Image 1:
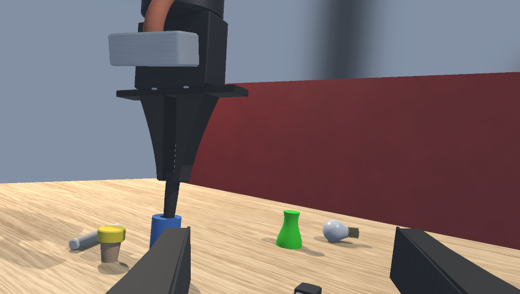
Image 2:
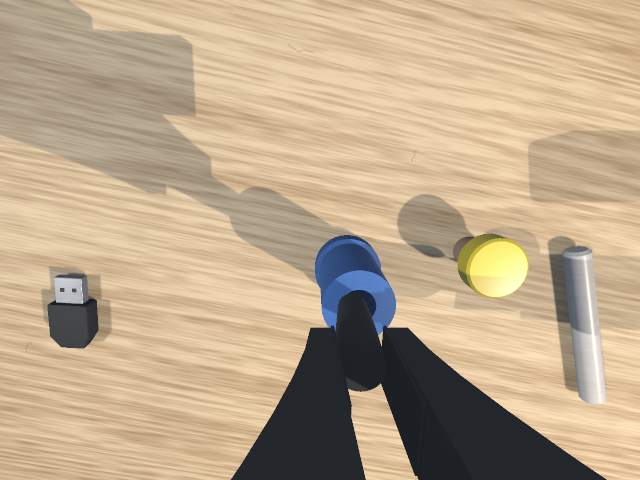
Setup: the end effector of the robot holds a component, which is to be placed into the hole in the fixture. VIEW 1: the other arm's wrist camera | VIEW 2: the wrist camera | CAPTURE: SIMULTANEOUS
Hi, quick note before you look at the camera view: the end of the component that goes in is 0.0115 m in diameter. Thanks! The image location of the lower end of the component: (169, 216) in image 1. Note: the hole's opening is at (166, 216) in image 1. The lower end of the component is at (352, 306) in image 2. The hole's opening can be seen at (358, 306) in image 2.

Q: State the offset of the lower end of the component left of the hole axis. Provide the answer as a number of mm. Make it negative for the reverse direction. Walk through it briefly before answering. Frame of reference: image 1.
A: Tip at (169, 216), hole at (166, 216)
Gap along the axis ≈ 0.4 mm
Pushed straight in, it lands at (168, 217)
Its miss has a component of 2.1 px right
Scale that way ≈ 1.18 px/mm
Offset = 2.1 / 1.18 = 1.8 mm
Answer: -1.8
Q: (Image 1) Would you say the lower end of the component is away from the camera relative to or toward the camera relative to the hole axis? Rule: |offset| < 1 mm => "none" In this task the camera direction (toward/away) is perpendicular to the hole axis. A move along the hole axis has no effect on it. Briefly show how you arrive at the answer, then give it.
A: Image 1: tip at (169, 216), hole at (166, 216)
Image 2: tip at (352, 306), hole at (358, 306)
Let g be the gap along the axis, d the offset away from image 1's camera, and s the offset to the right in image 1
s ≈ 1.7 mm
In image 1 it looks 0.1 mm out along the axis: 0.98 g + 0.21 d = 0.1
In image 2 it looks -0.5 mm out along the axis: 0.4 g + 0.86 d + 0.32 s = -0.5
Solving: g = 0.4 mm, d = -1.4 mm
Answer: Toward
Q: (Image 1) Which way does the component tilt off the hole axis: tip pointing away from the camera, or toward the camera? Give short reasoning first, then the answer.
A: If it were straight, the component would be seen about 78° from end-on
It's seen about 75° from end-on
Its tail end leans 78 - 75 = 3° toward the camera, so its tip points away from the camera
Answer: Away
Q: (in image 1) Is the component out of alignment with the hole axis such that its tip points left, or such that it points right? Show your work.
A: Tip at (169, 216)
30 mm back along its center line: (172, 182)
If it were straight, that would be at (171, 182)
The difference has a component of 1.0 px right
At about 1.19 px/mm, that's 1.0 / 1.19 = 0.8 mm
Its tail end leans asin(0.8 / 30) = 2° that way, so its tip points left
Answer: Left
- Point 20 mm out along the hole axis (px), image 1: (168, 193)
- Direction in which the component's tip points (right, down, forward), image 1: [-0.12, 0.99, 0.04]
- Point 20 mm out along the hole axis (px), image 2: (367, 333)
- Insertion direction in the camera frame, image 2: [-0.02, -0.21, 0.98]
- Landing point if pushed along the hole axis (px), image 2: (352, 306)
